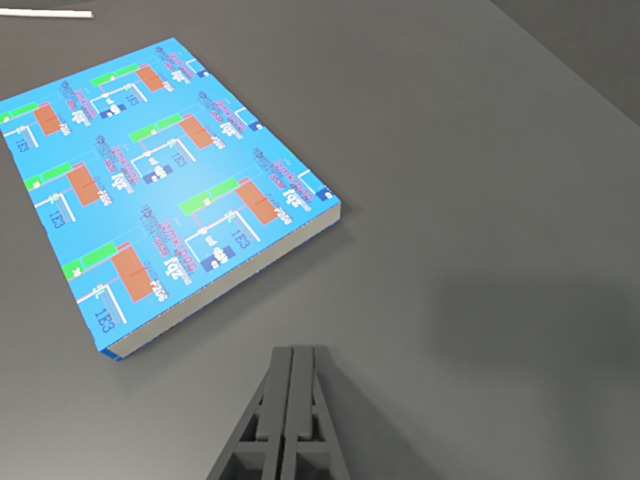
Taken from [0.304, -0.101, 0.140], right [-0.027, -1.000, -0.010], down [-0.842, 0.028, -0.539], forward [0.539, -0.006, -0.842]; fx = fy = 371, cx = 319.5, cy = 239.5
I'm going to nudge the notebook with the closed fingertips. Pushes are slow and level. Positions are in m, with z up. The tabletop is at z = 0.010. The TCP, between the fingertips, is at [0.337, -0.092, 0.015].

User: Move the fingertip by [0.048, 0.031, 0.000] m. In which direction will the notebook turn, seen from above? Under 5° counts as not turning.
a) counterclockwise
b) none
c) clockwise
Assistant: b

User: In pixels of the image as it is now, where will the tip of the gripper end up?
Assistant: [218, 239]

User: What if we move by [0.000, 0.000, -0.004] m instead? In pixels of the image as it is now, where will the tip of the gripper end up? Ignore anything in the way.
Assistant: [295, 361]

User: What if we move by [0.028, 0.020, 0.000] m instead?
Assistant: [241, 283]
